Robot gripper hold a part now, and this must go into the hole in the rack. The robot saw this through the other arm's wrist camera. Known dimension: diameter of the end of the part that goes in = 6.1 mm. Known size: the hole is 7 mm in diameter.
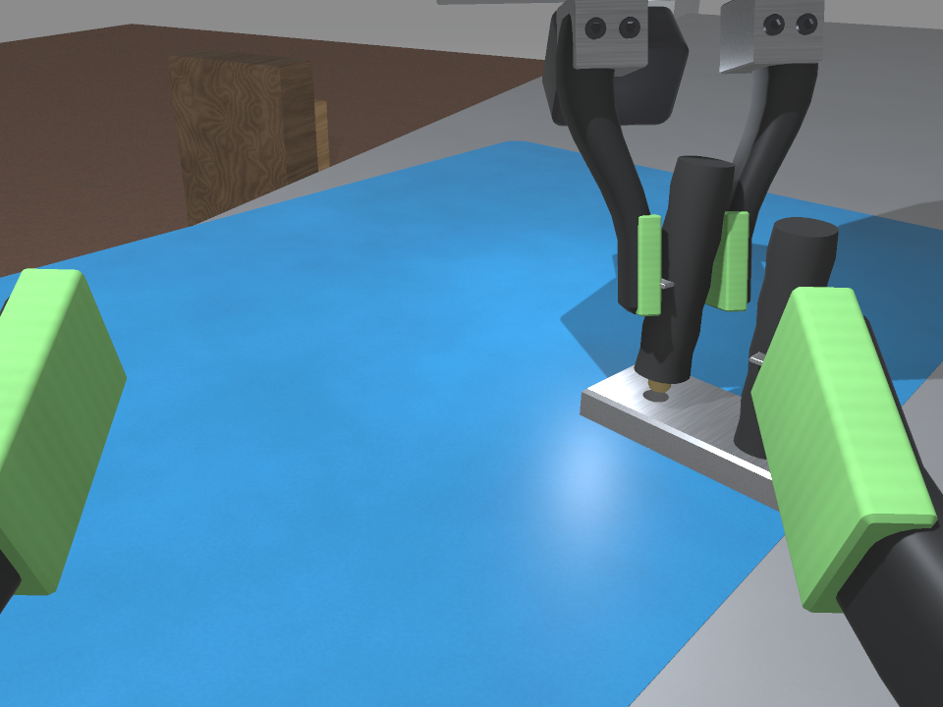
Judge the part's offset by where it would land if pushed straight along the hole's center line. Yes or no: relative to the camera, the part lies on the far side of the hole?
No
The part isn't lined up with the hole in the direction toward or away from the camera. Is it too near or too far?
Too near
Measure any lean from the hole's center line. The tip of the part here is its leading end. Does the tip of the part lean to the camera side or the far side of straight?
It leans to the camera side, by 5°.
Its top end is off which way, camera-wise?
Away from the camera.
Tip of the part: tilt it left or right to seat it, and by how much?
Right by 4°
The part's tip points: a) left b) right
a
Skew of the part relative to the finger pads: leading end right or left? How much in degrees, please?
7° left
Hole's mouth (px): (655, 395)
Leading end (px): (658, 388)
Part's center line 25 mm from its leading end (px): (676, 301)
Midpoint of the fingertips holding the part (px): (683, 309)
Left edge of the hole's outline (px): (642, 394)
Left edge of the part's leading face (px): (649, 386)
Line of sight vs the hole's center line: 62°
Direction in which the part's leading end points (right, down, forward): [-0.11, 0.92, 0.39]
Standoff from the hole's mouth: 3.0 mm
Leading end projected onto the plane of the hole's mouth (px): (657, 398)
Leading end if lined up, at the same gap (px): (657, 386)
